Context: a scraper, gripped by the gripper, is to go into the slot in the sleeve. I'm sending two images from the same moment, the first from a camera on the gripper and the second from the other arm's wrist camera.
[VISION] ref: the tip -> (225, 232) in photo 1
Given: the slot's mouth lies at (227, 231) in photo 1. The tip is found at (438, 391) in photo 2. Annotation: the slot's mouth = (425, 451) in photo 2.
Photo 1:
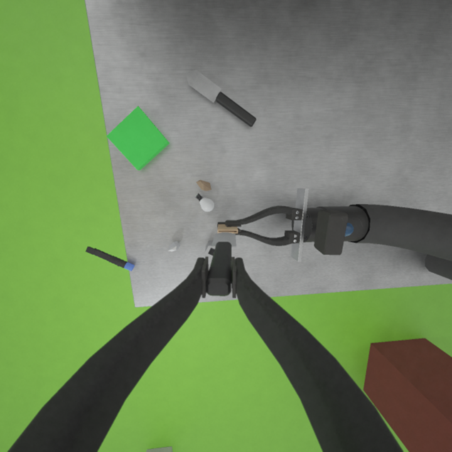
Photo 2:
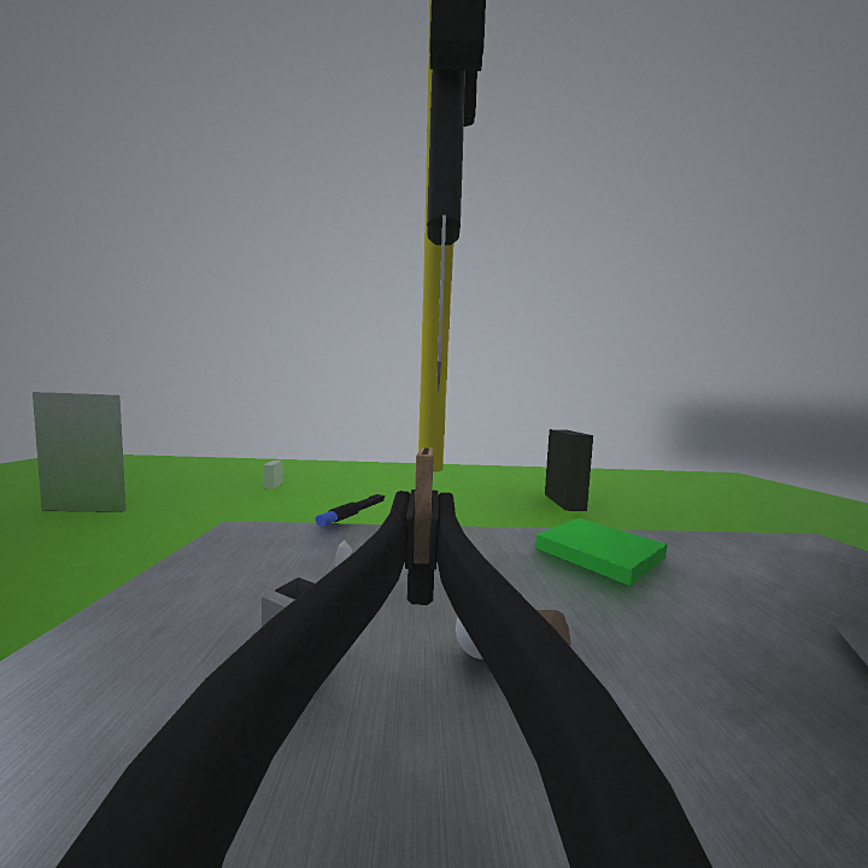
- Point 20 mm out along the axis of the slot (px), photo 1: (227, 235)
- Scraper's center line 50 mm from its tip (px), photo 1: (224, 245)
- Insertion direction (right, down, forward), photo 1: [-0.01, -0.22, 0.98]
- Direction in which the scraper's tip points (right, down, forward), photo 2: [-0.03, 1.00, 0.00]
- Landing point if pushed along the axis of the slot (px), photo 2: (436, 450)
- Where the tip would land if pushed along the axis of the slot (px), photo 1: (225, 228)
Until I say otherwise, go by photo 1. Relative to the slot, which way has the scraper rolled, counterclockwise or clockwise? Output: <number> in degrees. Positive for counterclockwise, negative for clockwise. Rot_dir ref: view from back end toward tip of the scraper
0
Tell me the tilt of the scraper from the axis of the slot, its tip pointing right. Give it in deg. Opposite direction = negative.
2
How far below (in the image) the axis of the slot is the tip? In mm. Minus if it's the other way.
-3.8
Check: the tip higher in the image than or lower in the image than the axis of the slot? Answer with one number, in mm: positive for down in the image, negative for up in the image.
-3.8
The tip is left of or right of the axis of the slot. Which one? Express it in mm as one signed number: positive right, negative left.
-2.9
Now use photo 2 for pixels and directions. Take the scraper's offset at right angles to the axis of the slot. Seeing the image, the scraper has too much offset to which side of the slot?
The right
